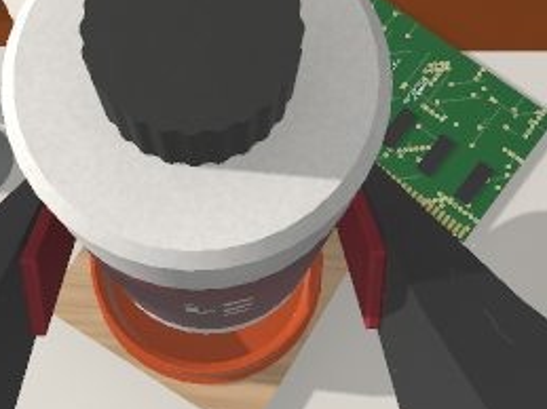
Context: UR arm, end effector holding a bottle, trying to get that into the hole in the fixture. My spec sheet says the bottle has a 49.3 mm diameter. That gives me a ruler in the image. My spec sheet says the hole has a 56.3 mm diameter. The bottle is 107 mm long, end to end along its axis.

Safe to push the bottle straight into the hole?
Yes. It's lined up and straight, so guide it straight in.
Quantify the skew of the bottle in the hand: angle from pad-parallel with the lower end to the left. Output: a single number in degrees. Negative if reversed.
0
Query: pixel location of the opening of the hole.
(206, 256)
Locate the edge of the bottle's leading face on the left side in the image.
(114, 230)
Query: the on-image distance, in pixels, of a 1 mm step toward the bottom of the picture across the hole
3.7
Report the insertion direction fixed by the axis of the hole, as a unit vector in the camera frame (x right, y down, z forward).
[0.02, 0.22, 0.97]
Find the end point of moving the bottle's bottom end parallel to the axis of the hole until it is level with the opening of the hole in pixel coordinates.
(211, 249)
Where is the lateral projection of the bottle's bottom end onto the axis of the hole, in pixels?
(203, 238)
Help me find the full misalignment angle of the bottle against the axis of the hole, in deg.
0°
